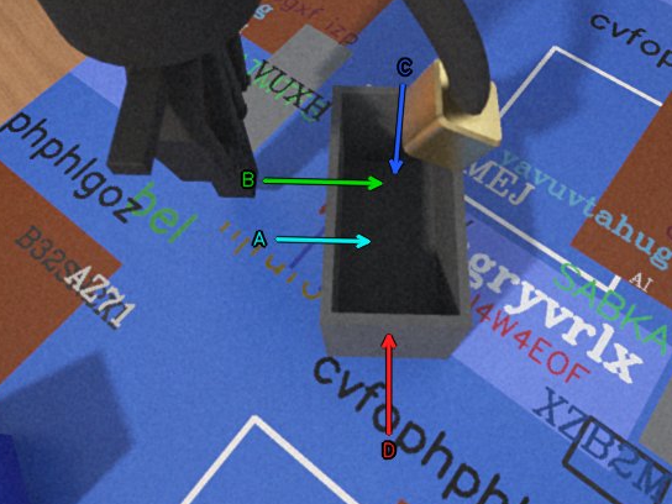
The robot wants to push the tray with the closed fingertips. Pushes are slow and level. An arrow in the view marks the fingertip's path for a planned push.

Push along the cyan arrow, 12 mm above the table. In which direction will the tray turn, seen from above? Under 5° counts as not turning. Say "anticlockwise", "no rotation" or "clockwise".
no rotation
